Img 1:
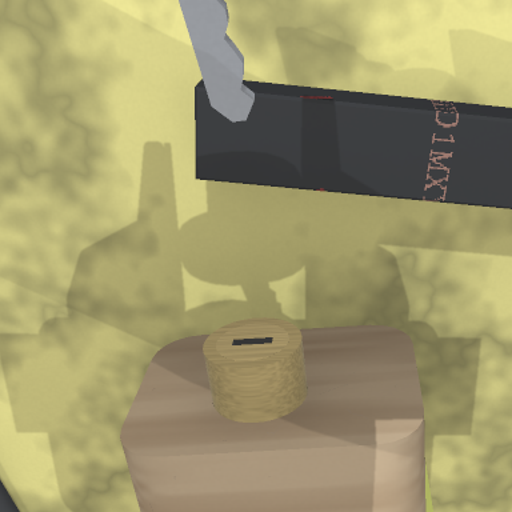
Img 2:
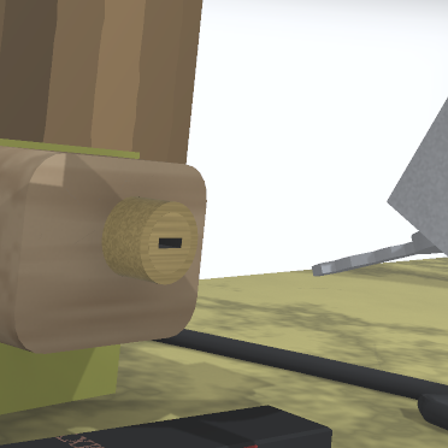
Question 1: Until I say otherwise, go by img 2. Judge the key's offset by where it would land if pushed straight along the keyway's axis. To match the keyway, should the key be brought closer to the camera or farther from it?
Farther
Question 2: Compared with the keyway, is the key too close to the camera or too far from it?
Too close
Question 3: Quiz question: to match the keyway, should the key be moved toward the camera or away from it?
Away from it
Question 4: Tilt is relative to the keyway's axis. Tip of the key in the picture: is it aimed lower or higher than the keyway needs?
lower
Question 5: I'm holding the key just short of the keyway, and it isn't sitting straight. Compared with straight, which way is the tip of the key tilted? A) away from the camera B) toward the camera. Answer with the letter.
B
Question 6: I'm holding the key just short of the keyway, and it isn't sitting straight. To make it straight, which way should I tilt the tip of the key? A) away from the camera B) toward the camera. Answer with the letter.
A
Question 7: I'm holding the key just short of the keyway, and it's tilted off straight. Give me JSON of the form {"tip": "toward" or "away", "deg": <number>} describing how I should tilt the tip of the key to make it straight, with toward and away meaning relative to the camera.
{"tip": "away", "deg": 1.6}
